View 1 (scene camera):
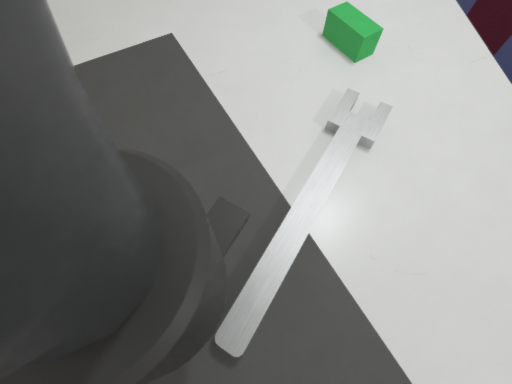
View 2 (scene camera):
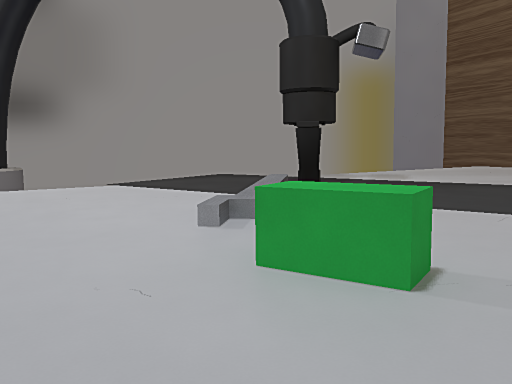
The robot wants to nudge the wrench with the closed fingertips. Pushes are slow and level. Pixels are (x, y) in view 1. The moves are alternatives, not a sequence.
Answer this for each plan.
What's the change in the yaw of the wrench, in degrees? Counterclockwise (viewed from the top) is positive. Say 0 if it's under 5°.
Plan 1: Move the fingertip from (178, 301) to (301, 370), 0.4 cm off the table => 22
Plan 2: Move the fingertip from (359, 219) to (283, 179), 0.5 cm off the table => -12
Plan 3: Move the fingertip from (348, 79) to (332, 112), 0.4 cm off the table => 0
